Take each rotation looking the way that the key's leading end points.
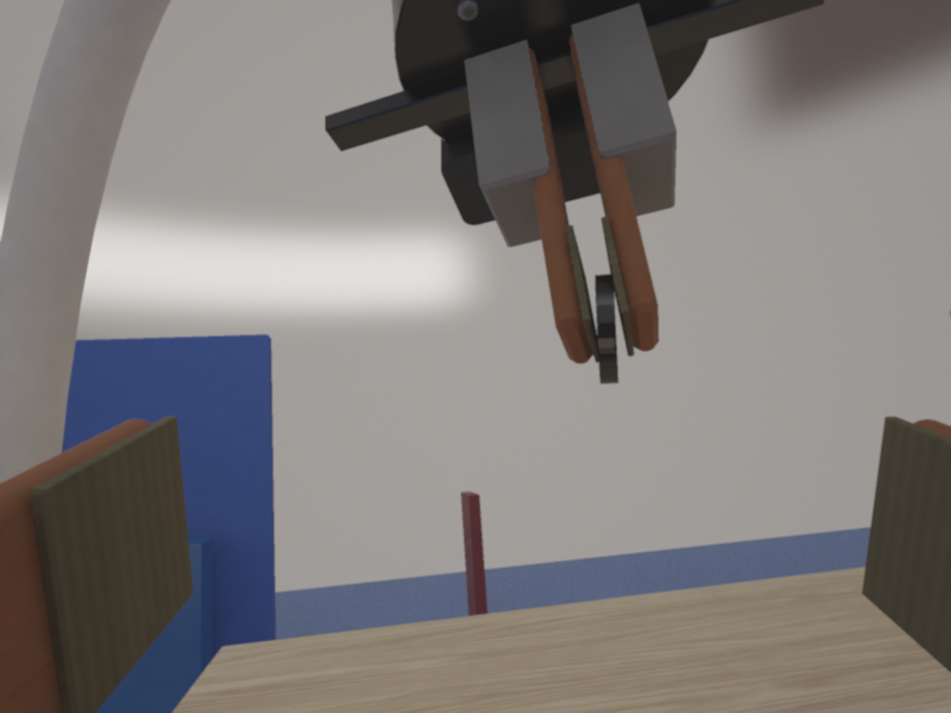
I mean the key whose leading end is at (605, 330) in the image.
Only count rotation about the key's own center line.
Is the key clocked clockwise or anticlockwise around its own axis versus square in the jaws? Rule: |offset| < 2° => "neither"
anticlockwise
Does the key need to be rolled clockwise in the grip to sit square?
yes
